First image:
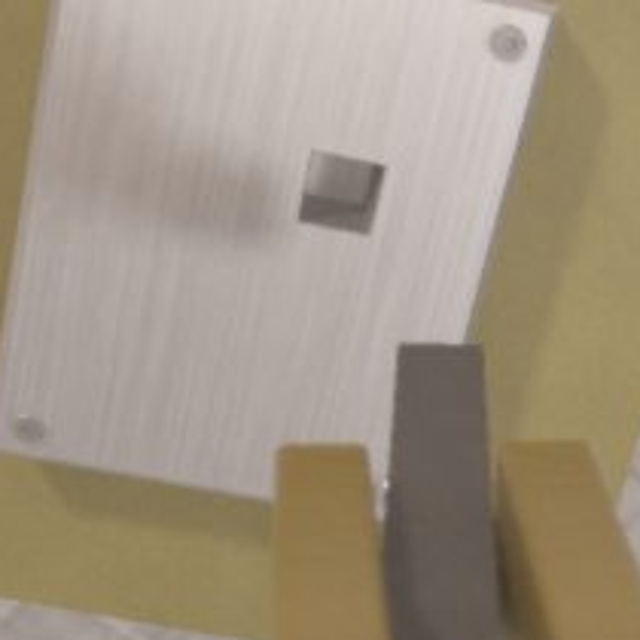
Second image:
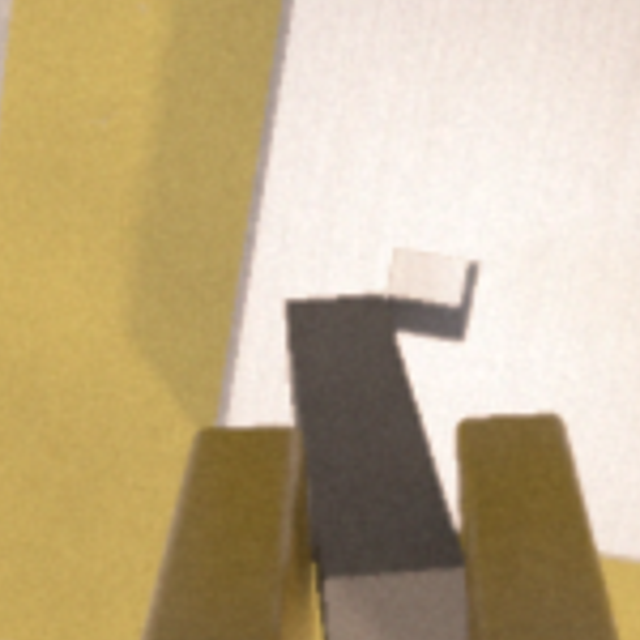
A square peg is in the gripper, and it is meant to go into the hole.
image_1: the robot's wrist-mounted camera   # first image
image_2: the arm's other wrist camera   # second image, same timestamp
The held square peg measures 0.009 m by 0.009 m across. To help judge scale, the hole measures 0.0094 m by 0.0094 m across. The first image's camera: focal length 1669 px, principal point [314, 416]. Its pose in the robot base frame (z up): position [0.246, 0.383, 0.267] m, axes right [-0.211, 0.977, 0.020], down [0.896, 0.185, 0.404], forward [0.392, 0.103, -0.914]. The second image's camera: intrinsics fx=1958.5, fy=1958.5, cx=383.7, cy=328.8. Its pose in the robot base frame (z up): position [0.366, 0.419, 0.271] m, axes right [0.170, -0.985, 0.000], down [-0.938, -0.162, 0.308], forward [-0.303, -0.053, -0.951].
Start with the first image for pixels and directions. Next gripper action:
Tilt the square peg's tail end 5° right and 2° to the far side, pivoting on its leading end. Turn it 13° clockwise, as seen from its tail end. Shift the square peg 7.3 mm left and 10.2 mm to the near side. Then guide it straight in.
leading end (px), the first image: [439, 383]
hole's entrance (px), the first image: [341, 194]
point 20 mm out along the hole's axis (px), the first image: [347, 243]
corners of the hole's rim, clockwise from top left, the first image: [313, 152], [385, 166], [368, 236], [297, 221]
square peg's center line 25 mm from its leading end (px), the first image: [438, 481]
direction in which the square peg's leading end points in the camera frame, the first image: [0.07, -0.38, 0.92]
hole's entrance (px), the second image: [430, 296]
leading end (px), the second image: [336, 343]
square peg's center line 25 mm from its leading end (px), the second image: [358, 448]
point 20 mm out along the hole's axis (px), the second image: [434, 353]
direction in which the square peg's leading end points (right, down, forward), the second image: [-0.09, -0.32, 0.94]
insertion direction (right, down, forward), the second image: [0.00, -0.31, 0.95]
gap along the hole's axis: 41.7 mm
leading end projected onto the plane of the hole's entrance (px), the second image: [345, 224]
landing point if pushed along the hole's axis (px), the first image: [410, 258]

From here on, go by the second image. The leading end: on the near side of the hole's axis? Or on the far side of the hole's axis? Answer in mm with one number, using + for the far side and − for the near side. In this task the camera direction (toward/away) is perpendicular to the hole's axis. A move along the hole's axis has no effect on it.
-8.4
